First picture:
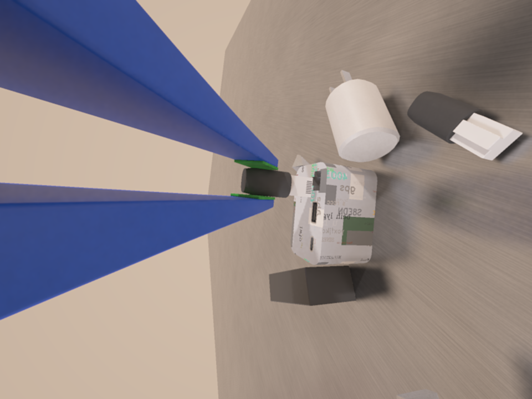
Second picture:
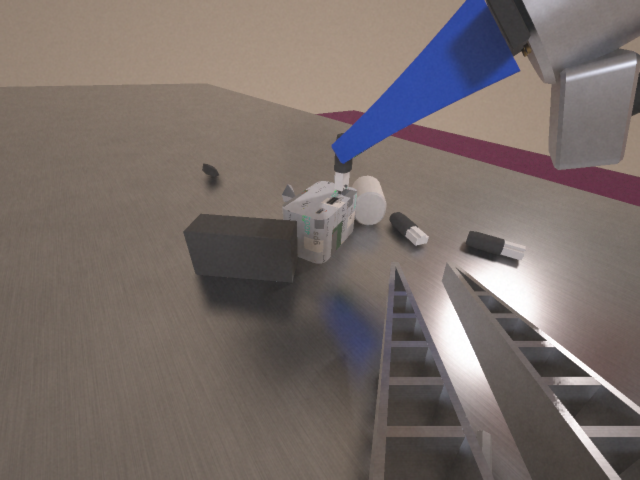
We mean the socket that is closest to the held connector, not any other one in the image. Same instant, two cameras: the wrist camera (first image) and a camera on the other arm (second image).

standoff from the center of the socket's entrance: 5.0 mm
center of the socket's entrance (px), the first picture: [316, 180]
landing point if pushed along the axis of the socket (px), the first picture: [316, 188]
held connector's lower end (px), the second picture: [341, 188]
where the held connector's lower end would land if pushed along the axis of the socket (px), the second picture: [341, 193]
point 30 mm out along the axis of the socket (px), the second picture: [346, 155]
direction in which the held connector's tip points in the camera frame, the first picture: [0.94, 0.08, 0.34]
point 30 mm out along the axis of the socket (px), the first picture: [272, 175]
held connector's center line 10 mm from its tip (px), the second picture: [342, 176]
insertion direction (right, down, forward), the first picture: [0.94, 0.08, 0.34]
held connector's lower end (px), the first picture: [309, 187]
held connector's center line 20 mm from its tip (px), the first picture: [279, 184]
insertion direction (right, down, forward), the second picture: [-0.05, 0.84, 0.54]
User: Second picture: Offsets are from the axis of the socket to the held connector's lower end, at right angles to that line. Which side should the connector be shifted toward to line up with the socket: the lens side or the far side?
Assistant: the far side
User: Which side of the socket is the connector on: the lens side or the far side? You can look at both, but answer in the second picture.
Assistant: the lens side
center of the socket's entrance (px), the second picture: [343, 191]
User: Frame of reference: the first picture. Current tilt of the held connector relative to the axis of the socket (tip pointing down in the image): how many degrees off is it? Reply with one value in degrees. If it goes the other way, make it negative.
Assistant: 0
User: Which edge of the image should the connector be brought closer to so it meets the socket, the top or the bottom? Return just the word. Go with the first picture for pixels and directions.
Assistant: top
